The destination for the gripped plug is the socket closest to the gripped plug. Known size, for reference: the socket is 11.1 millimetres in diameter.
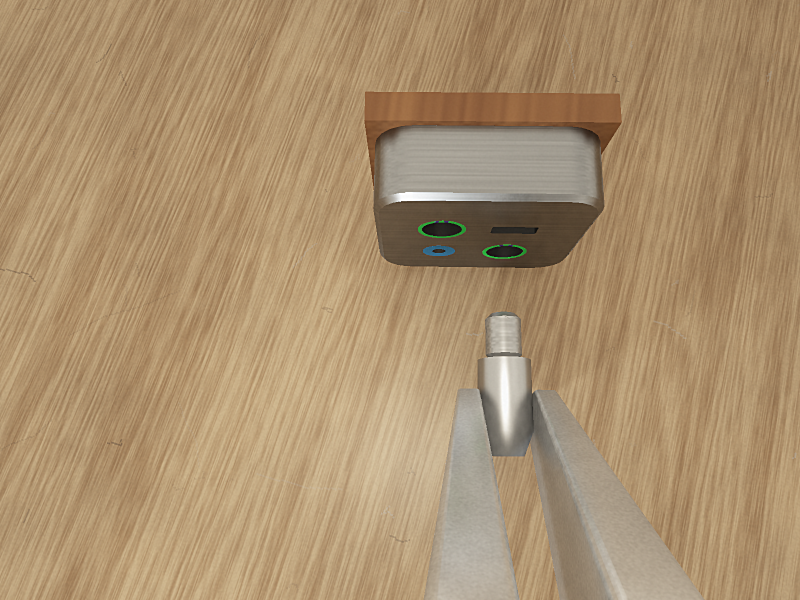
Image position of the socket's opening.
(504, 251)

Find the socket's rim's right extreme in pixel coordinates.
(522, 251)

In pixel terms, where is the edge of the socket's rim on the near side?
(504, 245)

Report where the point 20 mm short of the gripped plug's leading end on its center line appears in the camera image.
(504, 380)

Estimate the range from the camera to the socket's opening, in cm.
19.3 cm

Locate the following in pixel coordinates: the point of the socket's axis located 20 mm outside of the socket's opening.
(505, 315)

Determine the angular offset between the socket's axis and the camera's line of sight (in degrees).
72

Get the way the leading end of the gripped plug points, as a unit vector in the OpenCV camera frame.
[0.01, -0.97, 0.24]

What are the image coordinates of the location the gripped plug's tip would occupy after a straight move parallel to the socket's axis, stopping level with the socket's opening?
(501, 255)

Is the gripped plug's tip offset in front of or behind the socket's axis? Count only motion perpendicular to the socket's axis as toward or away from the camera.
Behind
